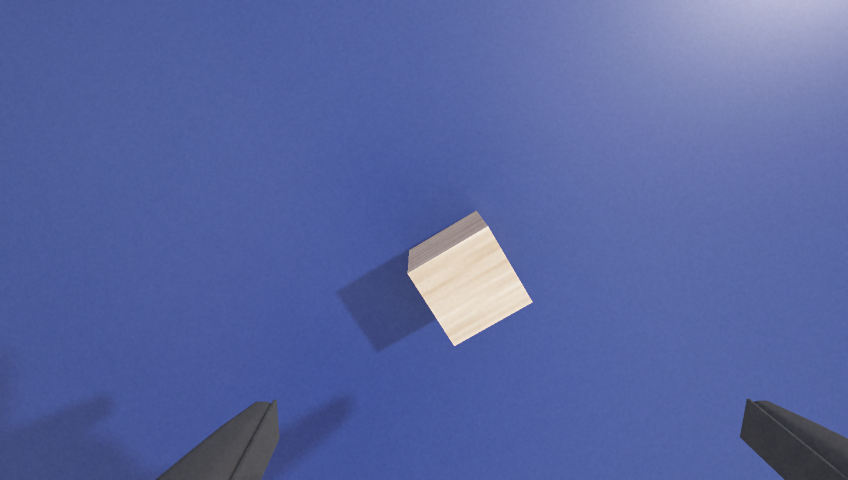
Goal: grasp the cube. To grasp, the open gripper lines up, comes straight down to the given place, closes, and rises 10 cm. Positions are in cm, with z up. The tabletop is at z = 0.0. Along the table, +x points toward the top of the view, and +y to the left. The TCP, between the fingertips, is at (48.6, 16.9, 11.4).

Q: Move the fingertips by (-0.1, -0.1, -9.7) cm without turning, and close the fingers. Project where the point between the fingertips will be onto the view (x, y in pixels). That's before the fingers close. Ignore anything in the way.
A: (468, 284)

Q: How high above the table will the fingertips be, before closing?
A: 1.7 cm

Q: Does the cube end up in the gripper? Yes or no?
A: Yes
